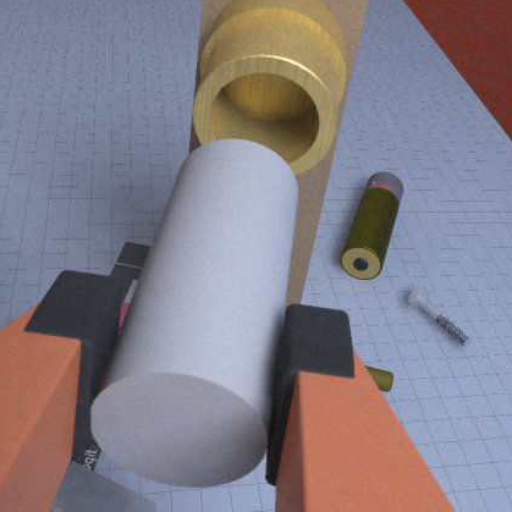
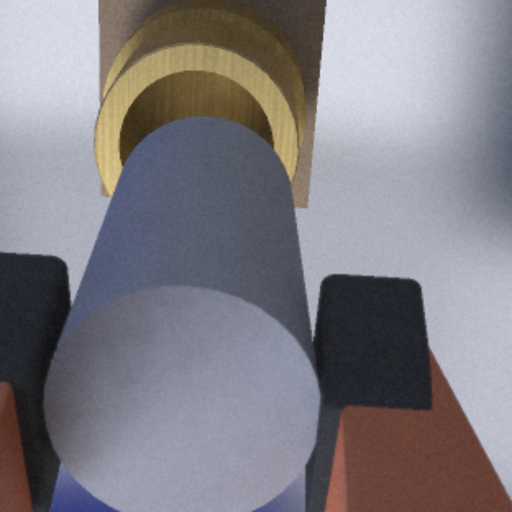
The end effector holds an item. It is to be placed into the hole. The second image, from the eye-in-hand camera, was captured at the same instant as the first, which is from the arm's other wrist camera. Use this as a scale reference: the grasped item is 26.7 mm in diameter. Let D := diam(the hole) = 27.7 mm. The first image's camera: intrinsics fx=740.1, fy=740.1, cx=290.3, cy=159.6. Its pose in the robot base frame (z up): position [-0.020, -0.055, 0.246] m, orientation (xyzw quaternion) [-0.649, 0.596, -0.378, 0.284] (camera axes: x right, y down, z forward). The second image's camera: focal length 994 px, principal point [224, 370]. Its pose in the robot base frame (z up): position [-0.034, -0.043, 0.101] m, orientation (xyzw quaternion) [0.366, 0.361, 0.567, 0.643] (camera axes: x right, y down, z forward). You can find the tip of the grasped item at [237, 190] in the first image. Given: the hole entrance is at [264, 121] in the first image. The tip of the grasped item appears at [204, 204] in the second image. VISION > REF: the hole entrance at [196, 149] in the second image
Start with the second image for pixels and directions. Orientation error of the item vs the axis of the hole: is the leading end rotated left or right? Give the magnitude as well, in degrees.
Left, 1.2°
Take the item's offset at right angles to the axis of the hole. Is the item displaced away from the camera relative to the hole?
No
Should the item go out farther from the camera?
Yes
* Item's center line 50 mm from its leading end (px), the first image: [193, 370]
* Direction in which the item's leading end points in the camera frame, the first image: [0.08, -0.55, 0.83]
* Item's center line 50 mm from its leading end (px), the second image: [188, 356]
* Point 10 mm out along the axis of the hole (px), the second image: [192, 166]
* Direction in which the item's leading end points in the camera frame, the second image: [0.02, -0.47, 0.88]
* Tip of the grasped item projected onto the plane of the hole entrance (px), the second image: [213, 149]
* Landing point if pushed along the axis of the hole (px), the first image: [252, 120]
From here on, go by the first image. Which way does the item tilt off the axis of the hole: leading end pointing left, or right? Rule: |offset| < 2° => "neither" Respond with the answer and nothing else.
neither
